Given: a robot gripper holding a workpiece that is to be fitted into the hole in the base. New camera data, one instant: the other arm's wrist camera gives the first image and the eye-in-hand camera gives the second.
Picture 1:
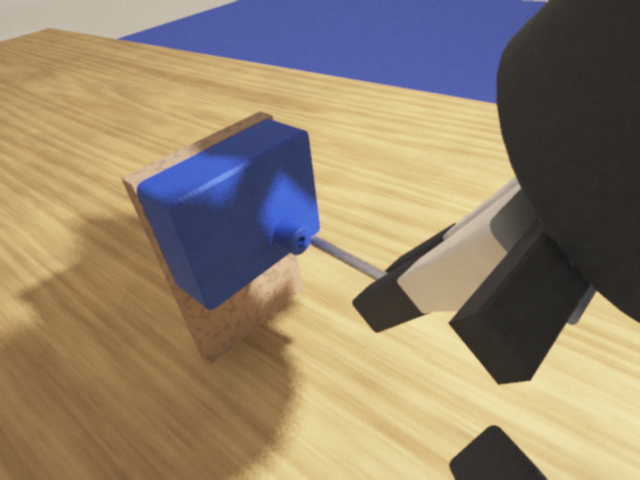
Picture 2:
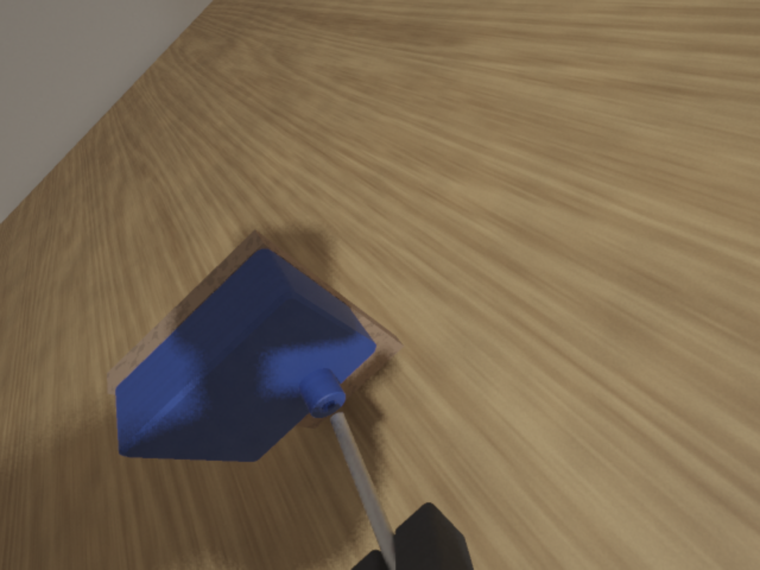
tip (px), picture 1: [314, 240]
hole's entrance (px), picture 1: [301, 242]
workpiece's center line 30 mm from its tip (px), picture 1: [377, 274]
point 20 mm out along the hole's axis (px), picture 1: [342, 263]
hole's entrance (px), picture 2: [329, 406]
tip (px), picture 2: [336, 417]
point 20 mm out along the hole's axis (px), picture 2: [362, 468]
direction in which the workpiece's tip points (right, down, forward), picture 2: [-0.43, -0.61, 0.66]
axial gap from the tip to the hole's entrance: 5.5 mm
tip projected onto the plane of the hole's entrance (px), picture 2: [328, 401]
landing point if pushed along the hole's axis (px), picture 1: [303, 235]

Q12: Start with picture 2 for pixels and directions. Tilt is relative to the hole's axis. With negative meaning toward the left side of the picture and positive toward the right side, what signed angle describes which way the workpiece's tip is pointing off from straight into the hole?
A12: +5°

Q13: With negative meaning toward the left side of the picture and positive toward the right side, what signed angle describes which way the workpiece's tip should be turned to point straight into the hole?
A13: -5°

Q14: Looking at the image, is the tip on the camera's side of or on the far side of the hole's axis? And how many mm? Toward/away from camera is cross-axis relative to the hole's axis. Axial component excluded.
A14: camera's side, 2.7 mm

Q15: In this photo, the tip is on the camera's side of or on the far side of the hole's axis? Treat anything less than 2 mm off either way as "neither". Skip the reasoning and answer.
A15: camera's side
